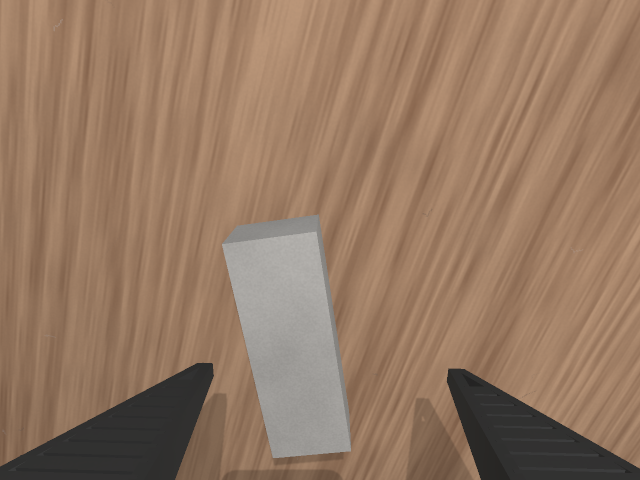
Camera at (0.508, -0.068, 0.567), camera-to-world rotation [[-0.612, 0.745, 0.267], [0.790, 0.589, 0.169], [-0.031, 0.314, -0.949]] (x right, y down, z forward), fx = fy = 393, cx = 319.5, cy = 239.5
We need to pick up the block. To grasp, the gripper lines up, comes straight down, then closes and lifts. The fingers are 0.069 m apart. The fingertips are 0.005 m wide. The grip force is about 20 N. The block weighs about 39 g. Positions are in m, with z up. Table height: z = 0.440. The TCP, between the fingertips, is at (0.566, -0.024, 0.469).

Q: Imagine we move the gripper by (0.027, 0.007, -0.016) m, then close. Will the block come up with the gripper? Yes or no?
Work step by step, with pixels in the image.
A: Open fingertips: (201, 401) and (395, 406)
Their height above the table: 0.013 m
Way in: clear.
The fingers overlap it by 0.006 m from their tips.
Width at the pads: 0.028 m
Once gripped, the pads press on it about 5° from head-on.
Weight: about 39 g
Center of mass: (295, 340), 0.024 m horizontally from the middle of where it's gripped
The pads can hold that.
Answer: Yes
